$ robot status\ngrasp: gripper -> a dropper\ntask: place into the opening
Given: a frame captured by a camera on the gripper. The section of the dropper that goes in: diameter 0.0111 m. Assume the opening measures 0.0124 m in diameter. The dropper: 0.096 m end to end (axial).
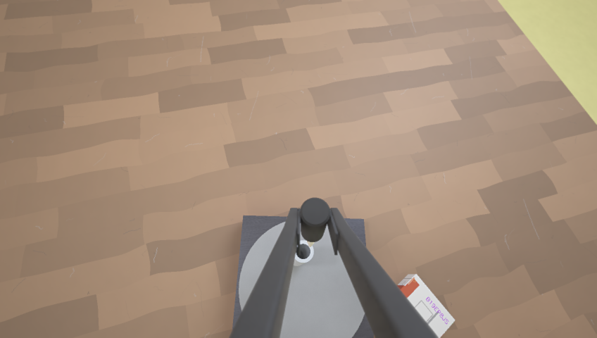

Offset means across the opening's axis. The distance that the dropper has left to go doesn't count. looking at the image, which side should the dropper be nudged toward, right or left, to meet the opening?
left
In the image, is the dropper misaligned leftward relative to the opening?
No
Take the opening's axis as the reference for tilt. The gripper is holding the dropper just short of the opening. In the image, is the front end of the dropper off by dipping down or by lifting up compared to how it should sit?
down
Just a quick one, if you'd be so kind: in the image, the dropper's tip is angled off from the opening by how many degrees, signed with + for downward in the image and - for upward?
+3°
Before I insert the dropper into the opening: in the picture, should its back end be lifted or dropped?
Dropped
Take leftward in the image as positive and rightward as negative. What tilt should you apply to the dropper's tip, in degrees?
6°
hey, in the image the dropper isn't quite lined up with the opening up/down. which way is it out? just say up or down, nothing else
up
